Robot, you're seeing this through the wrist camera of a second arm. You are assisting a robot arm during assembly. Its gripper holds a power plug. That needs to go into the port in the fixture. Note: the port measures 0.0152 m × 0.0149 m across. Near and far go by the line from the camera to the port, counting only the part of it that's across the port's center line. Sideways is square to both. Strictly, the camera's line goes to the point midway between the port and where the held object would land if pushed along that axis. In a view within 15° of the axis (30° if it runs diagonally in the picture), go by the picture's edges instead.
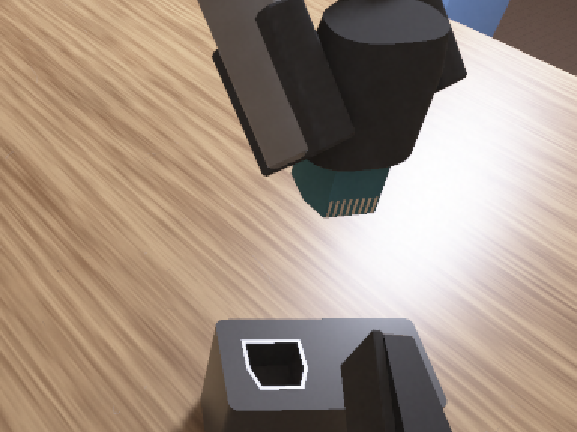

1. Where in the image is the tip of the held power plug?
(336, 193)
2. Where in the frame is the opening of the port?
(276, 363)
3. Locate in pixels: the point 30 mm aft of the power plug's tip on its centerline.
(381, 34)
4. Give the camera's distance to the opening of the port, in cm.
17.0 cm
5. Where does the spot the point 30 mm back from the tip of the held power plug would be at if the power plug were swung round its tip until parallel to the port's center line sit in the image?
(392, 34)
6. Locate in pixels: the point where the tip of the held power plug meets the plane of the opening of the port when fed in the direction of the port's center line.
(272, 374)
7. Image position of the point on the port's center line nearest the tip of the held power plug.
(340, 182)
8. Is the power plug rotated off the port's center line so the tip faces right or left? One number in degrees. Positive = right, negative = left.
3.1
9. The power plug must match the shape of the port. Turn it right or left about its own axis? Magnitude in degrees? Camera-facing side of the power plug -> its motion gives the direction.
Left, 4.5°
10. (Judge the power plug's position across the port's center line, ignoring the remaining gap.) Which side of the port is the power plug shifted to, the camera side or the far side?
The camera side, 4 mm.
